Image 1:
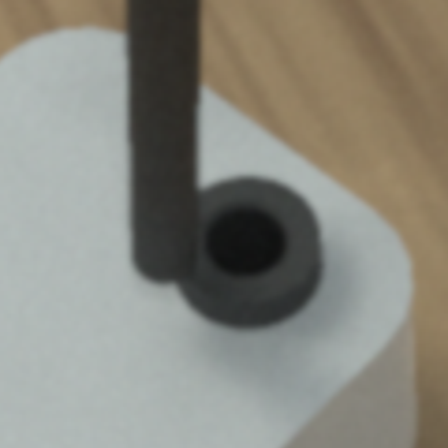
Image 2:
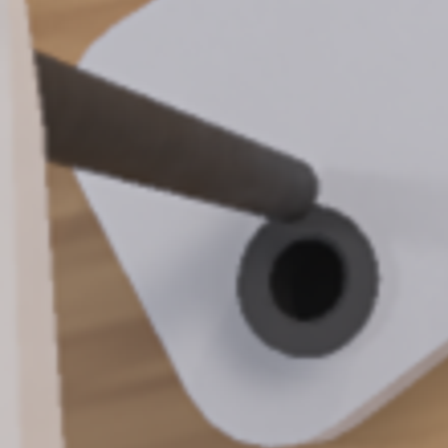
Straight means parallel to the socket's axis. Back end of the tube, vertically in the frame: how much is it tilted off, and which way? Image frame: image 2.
2°, down

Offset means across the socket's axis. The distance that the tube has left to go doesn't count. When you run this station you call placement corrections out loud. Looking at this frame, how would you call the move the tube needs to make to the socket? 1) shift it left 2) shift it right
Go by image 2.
2

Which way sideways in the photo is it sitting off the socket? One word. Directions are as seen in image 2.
left

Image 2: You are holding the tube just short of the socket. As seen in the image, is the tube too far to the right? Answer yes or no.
No

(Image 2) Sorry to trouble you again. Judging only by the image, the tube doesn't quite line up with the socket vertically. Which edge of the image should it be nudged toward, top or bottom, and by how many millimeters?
Bottom, 7.8 mm

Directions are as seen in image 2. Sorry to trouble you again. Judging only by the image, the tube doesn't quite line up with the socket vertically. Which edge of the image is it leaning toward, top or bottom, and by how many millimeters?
Top, 7.8 mm

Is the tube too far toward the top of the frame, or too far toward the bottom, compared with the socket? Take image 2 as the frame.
Too far toward the top

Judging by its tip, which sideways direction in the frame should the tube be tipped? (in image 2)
Left

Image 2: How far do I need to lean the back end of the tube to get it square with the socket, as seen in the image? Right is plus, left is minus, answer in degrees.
8°
